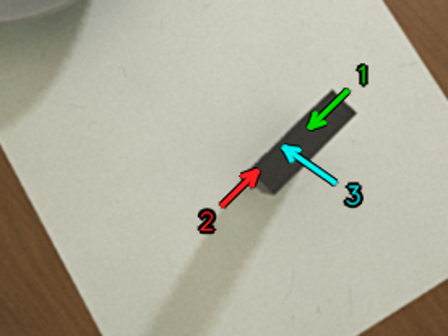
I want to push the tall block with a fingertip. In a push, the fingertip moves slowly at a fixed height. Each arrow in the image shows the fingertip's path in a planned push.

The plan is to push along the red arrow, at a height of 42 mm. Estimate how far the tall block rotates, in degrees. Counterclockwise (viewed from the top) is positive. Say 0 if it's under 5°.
0
